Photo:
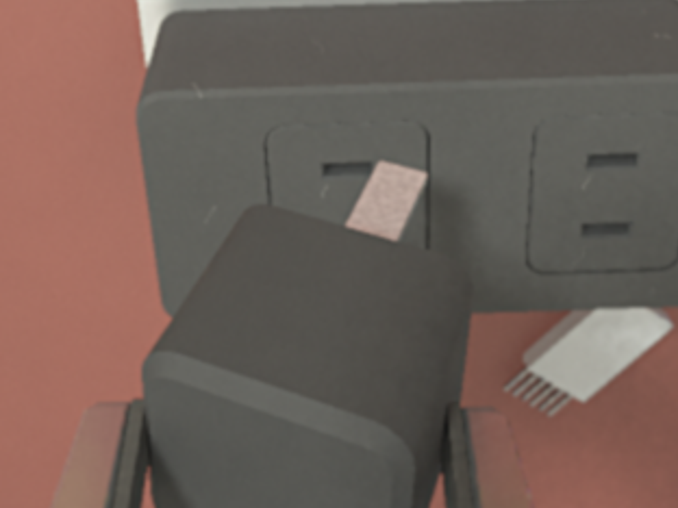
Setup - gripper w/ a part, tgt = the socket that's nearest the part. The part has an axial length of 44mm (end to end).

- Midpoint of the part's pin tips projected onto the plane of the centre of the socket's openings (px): [394, 146]

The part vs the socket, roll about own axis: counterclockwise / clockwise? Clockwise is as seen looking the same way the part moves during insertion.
Clockwise

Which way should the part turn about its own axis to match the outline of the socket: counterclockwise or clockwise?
Counterclockwise

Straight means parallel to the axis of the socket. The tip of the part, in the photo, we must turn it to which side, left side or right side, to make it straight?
left

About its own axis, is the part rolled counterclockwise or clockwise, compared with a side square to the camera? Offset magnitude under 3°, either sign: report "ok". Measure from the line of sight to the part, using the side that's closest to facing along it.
Counterclockwise
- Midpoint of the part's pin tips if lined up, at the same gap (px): [351, 269]

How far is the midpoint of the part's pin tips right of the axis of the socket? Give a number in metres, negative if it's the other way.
0.0071
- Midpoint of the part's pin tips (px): [400, 208]

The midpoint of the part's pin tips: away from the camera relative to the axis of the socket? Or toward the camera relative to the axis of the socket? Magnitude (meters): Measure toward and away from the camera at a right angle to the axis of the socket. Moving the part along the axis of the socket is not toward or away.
Toward, 0.0101 m

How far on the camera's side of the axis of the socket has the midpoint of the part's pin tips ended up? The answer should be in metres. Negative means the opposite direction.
0.0101
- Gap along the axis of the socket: 0.0131 m
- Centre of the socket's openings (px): [349, 205]
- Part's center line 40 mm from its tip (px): [280, 465]
